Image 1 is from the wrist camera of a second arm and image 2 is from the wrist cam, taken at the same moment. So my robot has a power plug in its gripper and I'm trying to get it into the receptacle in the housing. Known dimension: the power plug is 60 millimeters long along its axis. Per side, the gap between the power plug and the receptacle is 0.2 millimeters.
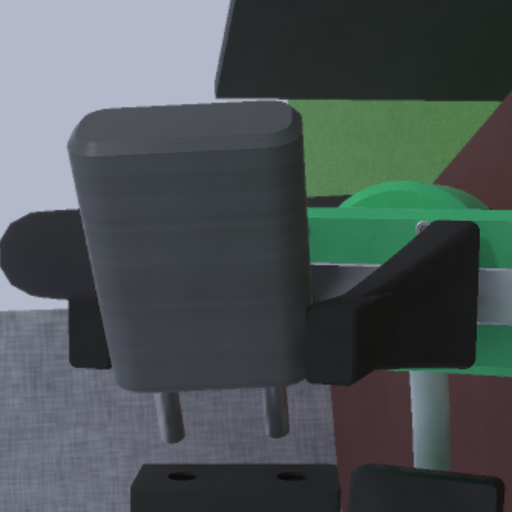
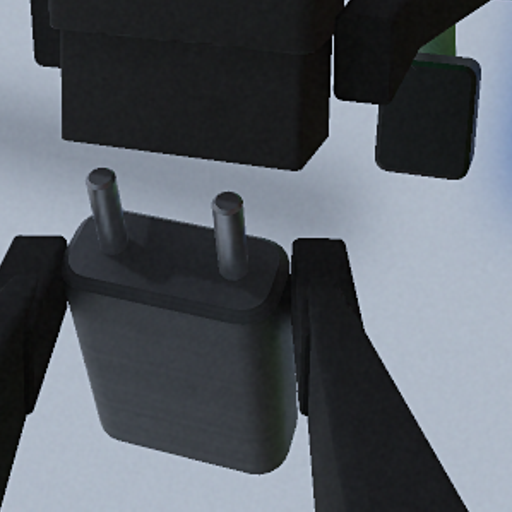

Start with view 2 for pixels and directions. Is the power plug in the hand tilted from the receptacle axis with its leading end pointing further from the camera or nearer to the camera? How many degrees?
27 deg nearer

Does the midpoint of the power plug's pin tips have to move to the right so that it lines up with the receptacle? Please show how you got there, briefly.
Leading end at [162, 188], receptacle at [197, 136]
Gap along the axis ≈ 5.8 mm
Pushed straight in, it lands at [162, 149]
Its miss has a component of 34.0 px to the left
Scale that way ≈ 7.09 px/mm
Offset = 34.0 / 7.09 = 4.8 mm
=> yes

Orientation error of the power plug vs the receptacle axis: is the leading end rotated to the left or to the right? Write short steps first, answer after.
Leading end at [162, 188]
50 mm back along its center line: [193, 386]
If it were straight, that would be at [160, 503]
The difference has a component of 32.4 px to the right
At about 6.31 px/mm, that's 32.4 / 6.31 = 5.1 mm
Its back end leans asin(5.1 / 50) = 6° that way, so its leading end points to the left
=> left

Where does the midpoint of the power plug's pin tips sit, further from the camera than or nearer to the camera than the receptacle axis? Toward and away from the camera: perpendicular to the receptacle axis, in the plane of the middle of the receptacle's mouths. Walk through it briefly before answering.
View 2: leading end at [162, 188], receptacle at [197, 136]
View 1: leading end at [225, 435], receptacle at [237, 476]
Let g be the gap along the axis, d the offset away from view 2's camera, and s the offset to the right in view 2
s ≈ -4.8 mm
In view 2 it looks 7.2 mm out along the axis: 0.95 g - 0.33 d - 0.01 s = 7.2
In view 1 it looks -2.2 mm across the axis (right is positive): -0.42 d + 0.91 s = -2.2
Solving: g = 5.7 mm, d = -5.2 mm
=> nearer

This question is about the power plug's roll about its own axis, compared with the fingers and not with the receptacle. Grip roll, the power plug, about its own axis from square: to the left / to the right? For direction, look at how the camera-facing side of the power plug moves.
left

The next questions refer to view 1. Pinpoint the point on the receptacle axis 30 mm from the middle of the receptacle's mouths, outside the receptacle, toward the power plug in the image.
[238, 306]

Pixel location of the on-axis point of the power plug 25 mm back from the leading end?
[211, 321]

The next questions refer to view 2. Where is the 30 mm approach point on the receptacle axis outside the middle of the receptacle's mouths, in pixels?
[194, 327]

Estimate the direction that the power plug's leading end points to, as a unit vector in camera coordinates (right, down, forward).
[-0.03, -0.78, -0.62]

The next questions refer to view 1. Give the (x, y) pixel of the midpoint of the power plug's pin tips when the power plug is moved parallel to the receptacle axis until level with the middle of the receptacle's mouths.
[225, 466]

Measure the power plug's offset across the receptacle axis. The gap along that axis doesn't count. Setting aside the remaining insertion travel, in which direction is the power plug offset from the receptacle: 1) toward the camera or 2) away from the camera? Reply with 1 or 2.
2

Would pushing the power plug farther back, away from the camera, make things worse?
Yes
